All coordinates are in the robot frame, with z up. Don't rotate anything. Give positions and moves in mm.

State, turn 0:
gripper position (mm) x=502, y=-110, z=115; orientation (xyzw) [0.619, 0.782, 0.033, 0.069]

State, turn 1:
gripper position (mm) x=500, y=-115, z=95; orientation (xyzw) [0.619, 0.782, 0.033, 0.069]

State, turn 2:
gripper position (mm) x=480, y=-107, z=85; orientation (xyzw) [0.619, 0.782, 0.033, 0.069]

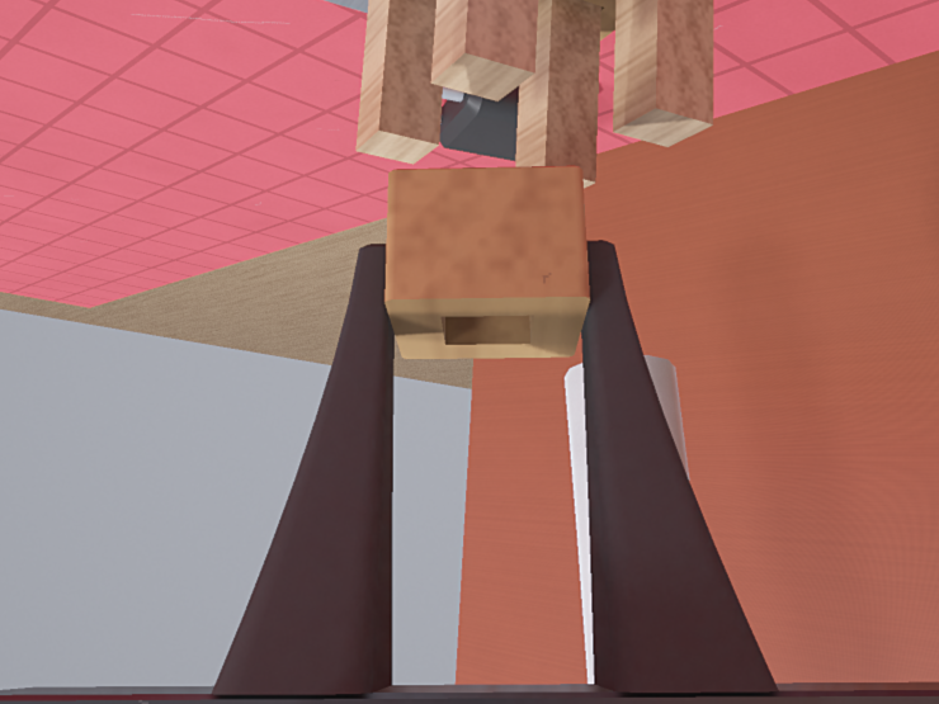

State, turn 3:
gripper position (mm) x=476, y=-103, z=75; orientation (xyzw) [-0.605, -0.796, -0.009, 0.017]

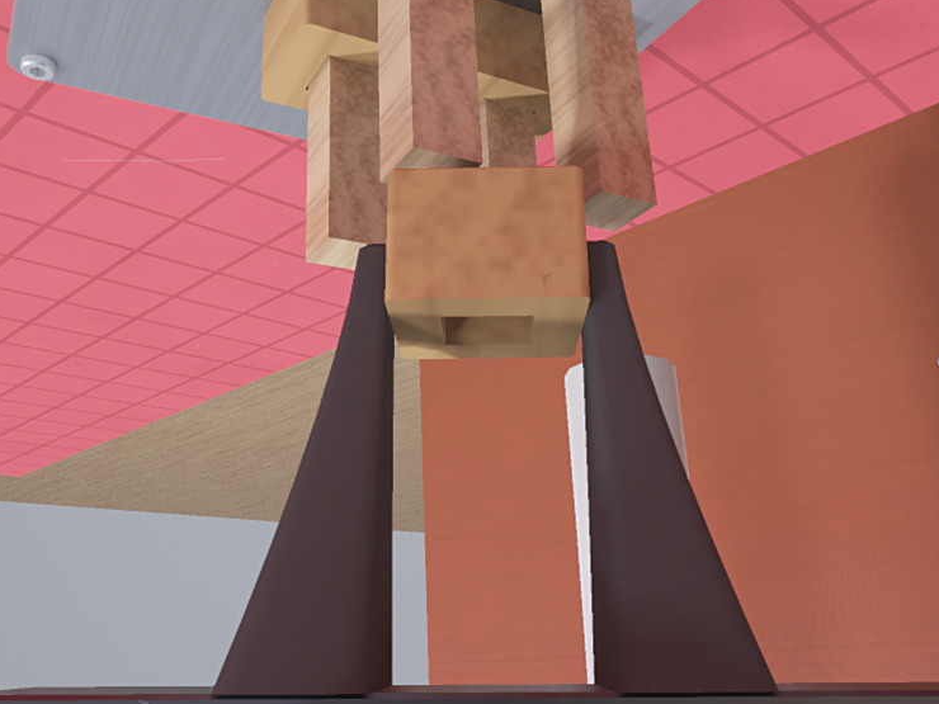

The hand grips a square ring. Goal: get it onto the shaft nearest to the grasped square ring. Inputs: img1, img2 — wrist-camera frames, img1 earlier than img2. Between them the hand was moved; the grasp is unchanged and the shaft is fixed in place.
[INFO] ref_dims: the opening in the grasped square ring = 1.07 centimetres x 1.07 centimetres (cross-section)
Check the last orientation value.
[-0.605, -0.796, -0.009, 0.017]
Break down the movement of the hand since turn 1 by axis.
x=-24, y=12, z=-20
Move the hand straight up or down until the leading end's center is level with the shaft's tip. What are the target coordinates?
x=476, y=-103, z=69
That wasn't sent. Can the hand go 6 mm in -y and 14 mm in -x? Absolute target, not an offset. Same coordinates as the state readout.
x=462, y=-109, z=75
